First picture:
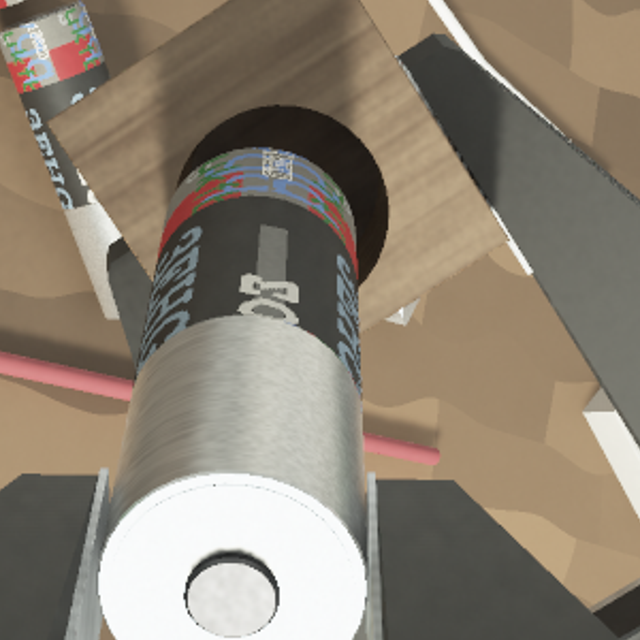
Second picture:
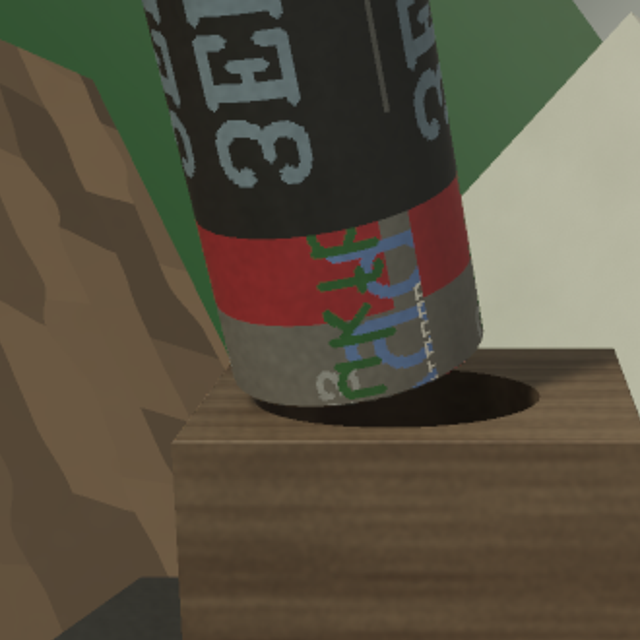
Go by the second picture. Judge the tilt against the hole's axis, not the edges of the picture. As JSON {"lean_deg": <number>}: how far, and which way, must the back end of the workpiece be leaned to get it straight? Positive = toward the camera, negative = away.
{"lean_deg": -12}

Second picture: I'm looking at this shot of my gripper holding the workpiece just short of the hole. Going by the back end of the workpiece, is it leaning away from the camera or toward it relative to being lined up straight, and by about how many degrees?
Toward the camera, 12°

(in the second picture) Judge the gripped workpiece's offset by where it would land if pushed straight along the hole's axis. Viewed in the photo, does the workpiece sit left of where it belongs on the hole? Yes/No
Yes

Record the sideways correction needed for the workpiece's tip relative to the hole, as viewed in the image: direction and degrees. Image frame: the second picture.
Left, 9°
